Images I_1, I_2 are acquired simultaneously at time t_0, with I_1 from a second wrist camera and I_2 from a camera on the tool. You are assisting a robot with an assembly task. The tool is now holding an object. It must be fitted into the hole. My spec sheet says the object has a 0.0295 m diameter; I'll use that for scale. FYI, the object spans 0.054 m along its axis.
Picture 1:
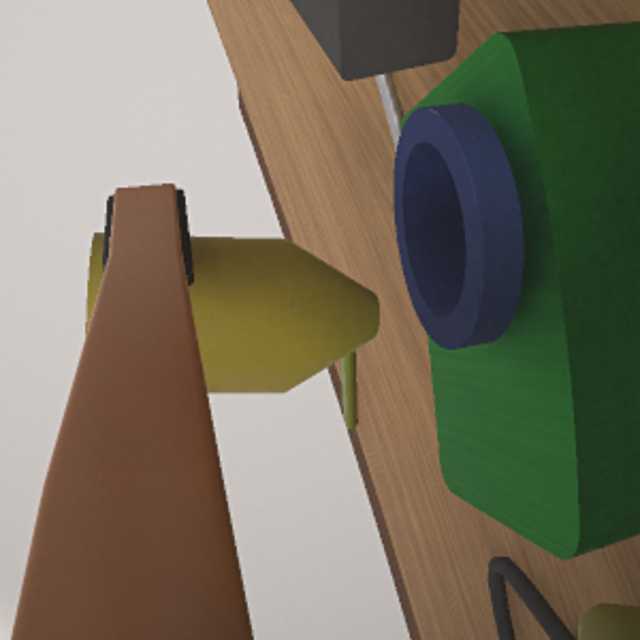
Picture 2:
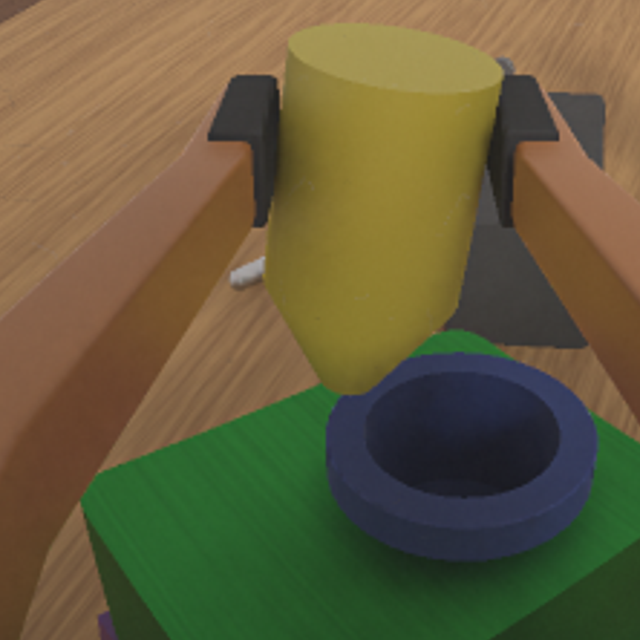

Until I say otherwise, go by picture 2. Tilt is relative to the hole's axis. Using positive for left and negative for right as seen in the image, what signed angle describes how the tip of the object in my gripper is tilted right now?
8°
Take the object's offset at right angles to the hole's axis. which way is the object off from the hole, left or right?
left
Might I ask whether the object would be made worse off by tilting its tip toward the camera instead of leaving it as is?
Yes
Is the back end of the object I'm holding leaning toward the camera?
No.
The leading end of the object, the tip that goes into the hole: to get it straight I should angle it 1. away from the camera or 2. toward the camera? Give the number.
1
